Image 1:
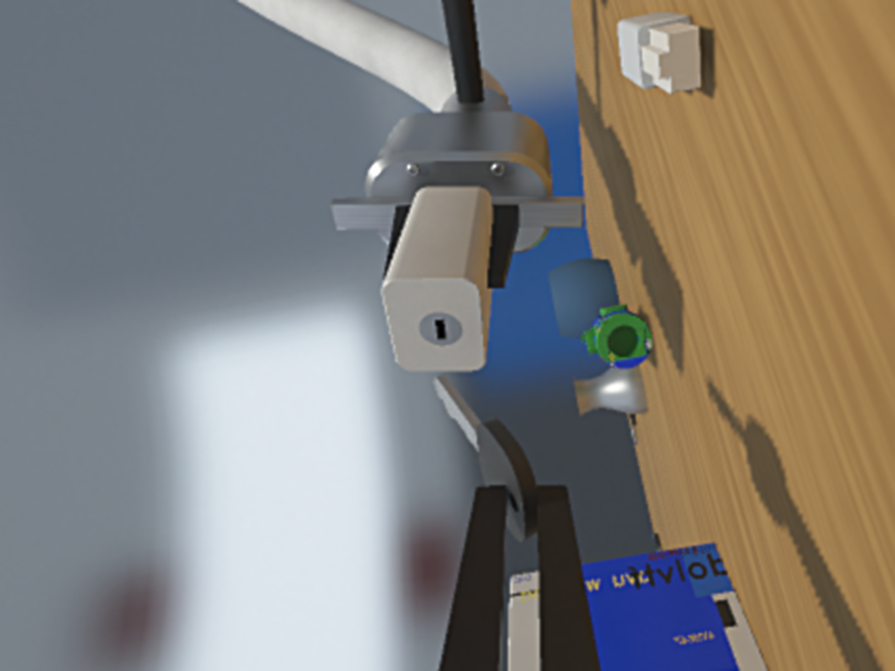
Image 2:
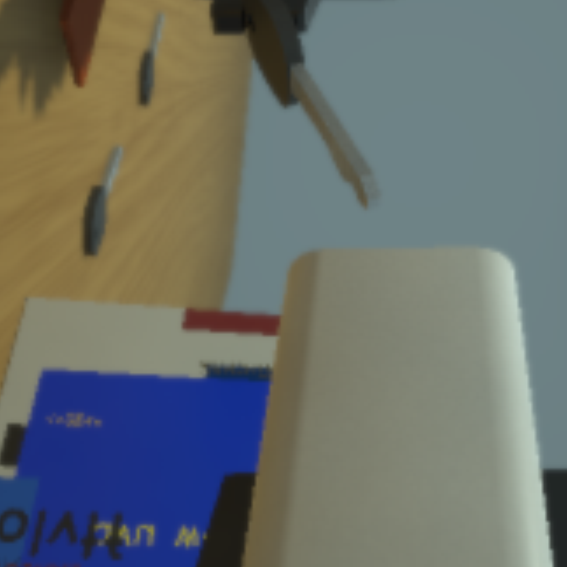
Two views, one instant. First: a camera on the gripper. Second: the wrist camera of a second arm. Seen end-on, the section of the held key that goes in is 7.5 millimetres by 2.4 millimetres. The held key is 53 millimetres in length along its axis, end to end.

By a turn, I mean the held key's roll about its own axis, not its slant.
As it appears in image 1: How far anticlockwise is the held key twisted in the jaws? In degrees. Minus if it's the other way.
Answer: 3
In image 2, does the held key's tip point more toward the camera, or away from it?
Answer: toward
